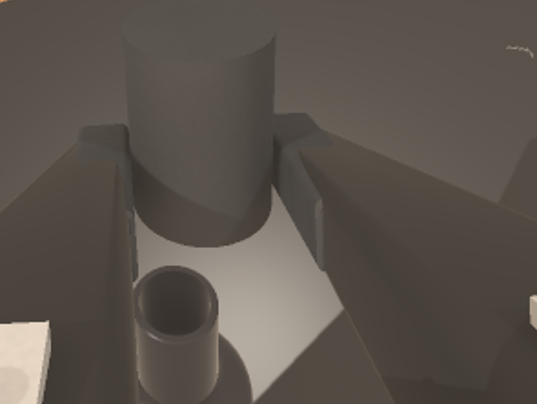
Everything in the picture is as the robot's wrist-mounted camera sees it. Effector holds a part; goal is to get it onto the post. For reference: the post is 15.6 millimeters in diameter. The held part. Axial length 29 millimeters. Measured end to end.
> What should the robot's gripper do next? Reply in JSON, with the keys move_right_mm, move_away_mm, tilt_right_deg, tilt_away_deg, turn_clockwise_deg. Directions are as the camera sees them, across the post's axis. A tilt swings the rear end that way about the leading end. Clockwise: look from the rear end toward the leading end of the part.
{"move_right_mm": -4.7, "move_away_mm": 3.4, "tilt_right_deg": 1, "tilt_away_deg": -7, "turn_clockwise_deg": 0}
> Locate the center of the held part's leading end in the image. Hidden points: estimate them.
(201, 198)
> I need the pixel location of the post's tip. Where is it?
(174, 301)
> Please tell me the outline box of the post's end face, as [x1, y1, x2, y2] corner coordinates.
[131, 264, 218, 343]
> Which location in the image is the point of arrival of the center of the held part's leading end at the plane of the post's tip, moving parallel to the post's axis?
(202, 320)
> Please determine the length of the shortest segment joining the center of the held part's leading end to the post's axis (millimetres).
5.8 mm
